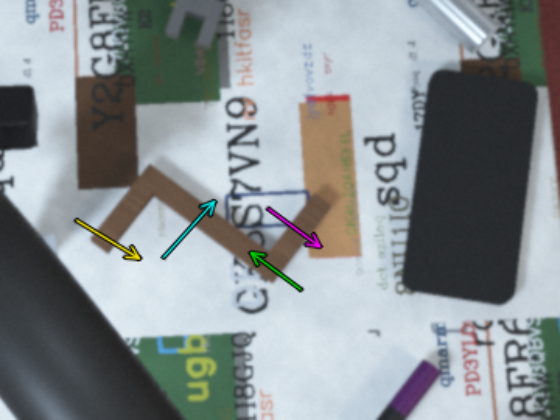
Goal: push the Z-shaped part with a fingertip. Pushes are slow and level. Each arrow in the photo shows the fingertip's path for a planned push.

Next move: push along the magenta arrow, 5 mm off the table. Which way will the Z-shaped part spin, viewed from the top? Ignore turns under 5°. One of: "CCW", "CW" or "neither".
CW

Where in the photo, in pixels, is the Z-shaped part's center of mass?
[210, 223]

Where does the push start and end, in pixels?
From [268, 208] to [319, 246]
